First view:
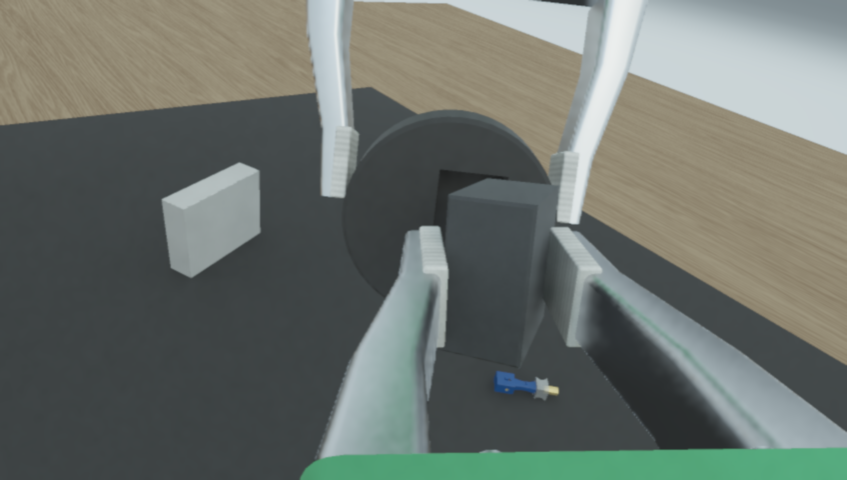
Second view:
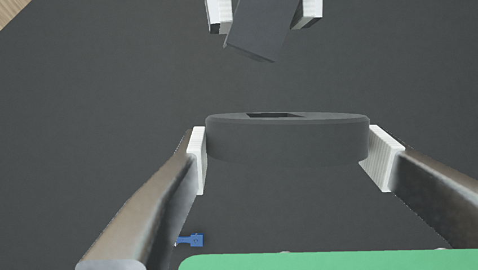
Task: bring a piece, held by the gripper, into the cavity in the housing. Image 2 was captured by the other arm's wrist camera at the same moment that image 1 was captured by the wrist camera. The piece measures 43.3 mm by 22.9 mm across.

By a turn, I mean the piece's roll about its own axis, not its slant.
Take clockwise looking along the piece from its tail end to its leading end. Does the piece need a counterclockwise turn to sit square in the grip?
yes
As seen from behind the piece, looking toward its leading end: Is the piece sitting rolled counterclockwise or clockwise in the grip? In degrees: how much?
2° clockwise
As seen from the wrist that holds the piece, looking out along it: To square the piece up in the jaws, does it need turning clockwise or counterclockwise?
counterclockwise
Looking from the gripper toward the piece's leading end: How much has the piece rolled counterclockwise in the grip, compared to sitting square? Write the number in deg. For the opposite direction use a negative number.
-2
